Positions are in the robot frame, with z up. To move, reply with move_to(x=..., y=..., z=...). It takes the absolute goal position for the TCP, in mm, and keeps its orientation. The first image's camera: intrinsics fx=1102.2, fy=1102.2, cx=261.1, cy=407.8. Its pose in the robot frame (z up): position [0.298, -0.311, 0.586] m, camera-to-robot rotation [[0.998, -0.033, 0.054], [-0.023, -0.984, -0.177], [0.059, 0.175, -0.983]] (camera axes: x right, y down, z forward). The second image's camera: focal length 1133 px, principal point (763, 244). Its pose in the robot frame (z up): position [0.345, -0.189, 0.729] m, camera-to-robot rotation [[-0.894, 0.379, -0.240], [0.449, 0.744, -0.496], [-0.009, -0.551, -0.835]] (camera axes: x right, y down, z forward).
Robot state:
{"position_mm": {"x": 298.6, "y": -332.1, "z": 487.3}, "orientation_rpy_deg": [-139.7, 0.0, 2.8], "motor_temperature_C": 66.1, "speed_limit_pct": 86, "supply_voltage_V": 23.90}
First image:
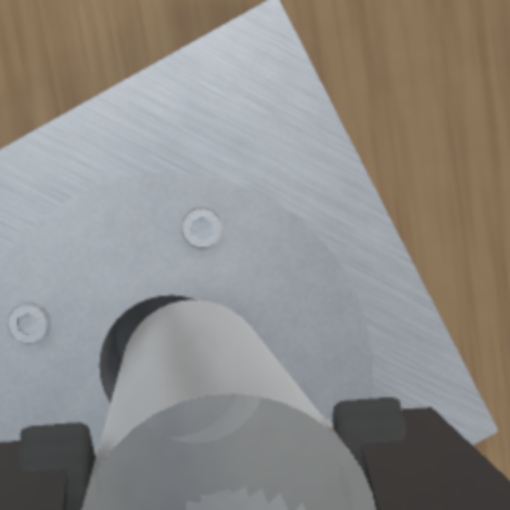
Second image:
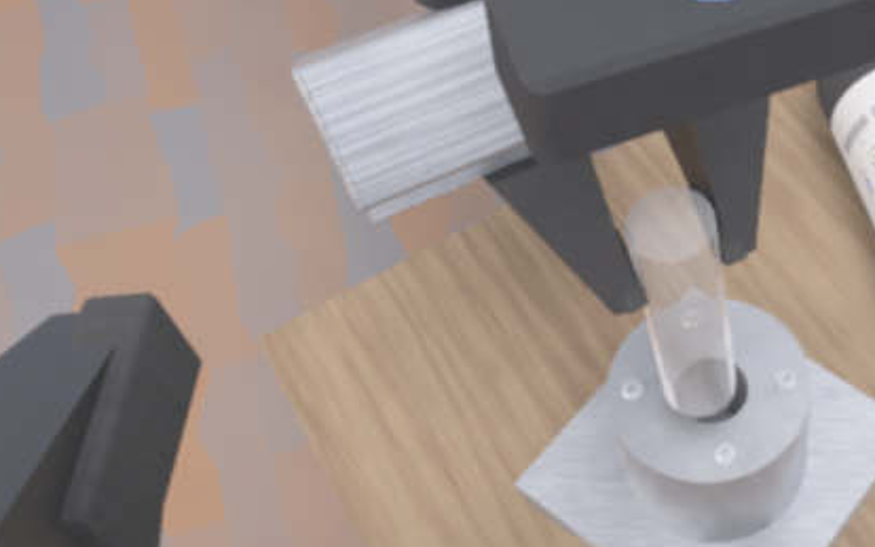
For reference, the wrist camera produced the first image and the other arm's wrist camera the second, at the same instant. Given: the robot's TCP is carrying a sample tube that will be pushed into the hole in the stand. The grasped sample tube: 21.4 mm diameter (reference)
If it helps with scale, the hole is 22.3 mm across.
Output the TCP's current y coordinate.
-332.1 mm
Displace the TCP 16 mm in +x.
move_to(x=314.6, y=-332.1, z=487.3)
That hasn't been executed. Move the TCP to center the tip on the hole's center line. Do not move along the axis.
move_to(x=295.0, y=-332.2, z=487.3)
